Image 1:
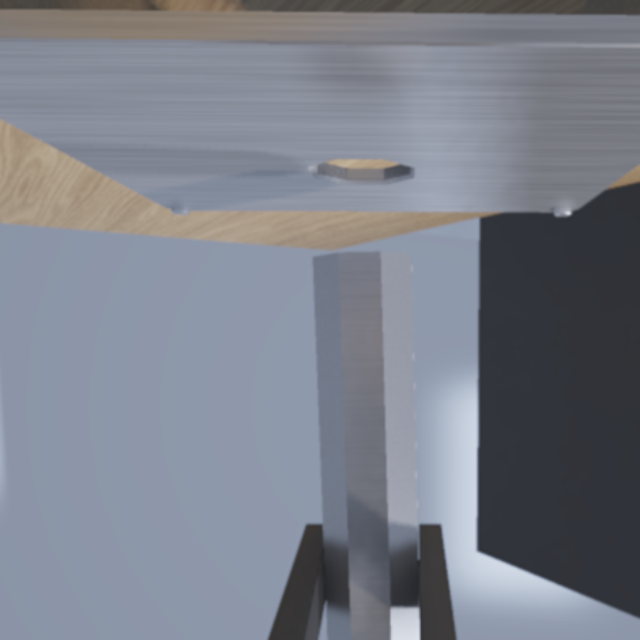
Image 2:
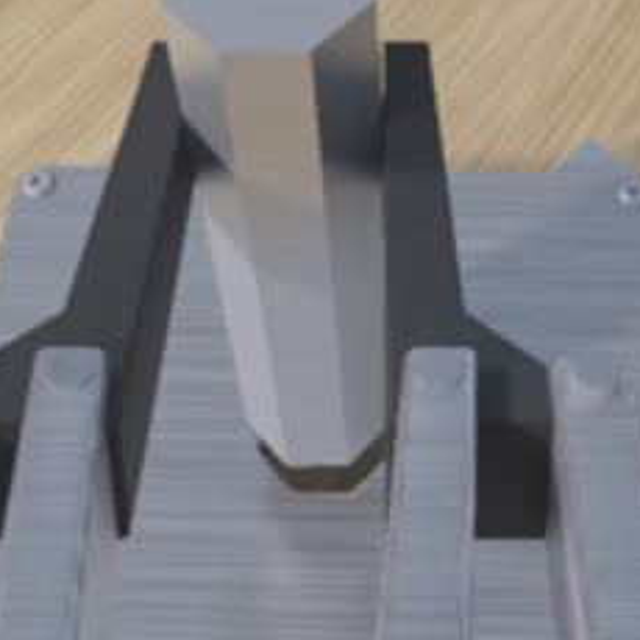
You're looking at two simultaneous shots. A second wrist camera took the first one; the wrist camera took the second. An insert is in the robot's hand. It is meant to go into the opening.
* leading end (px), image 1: (363, 257)
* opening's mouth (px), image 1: (362, 172)
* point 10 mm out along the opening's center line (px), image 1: (363, 211)
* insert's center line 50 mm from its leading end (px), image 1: (369, 447)
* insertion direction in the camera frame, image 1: [0.00, -0.99, -0.11]
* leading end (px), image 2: (320, 391)
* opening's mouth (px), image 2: (325, 421)
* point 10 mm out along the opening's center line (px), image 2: (324, 398)
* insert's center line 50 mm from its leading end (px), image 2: (303, 247)
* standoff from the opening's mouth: 22 mm
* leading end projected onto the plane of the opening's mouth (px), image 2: (323, 443)
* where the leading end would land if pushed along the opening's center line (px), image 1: (362, 169)
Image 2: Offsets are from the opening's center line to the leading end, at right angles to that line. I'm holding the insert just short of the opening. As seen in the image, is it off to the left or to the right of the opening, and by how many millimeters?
To the left, 1 mm
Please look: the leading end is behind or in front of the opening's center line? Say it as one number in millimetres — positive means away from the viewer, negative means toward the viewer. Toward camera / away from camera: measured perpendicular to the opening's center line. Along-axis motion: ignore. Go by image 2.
-4
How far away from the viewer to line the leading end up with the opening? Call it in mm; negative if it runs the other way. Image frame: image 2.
4
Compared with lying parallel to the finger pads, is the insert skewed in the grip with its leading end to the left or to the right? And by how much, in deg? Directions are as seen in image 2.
right, 1°
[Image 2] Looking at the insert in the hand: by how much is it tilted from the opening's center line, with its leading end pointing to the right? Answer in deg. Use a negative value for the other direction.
1
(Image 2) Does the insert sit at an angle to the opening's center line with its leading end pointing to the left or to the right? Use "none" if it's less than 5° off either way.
none
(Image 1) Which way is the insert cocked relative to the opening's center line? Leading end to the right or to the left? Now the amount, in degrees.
left, 1°
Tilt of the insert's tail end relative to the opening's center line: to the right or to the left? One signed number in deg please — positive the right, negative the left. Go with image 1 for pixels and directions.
1
